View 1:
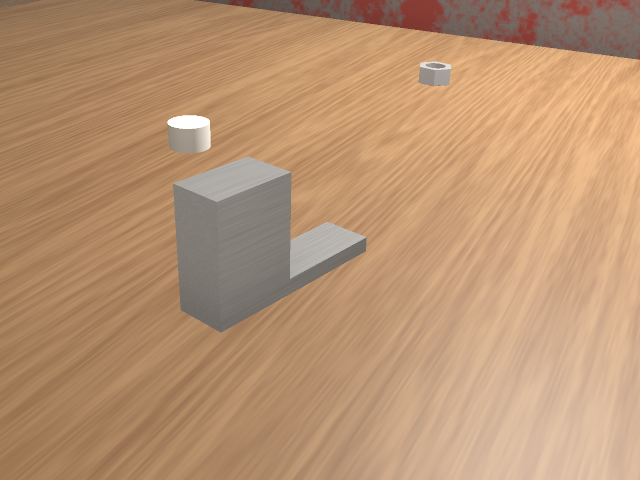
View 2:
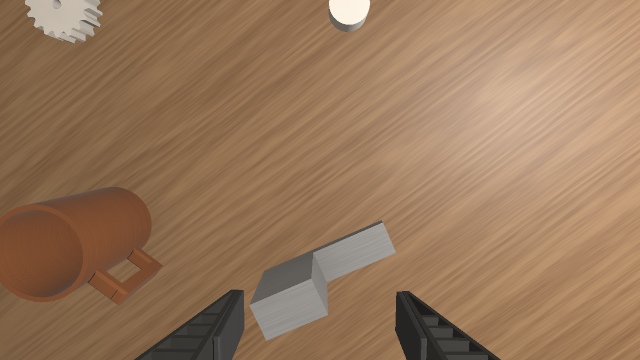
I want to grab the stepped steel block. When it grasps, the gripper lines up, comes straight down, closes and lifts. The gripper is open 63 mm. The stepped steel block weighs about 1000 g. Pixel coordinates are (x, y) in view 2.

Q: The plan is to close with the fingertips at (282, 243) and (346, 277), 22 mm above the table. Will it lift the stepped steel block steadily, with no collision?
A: No.
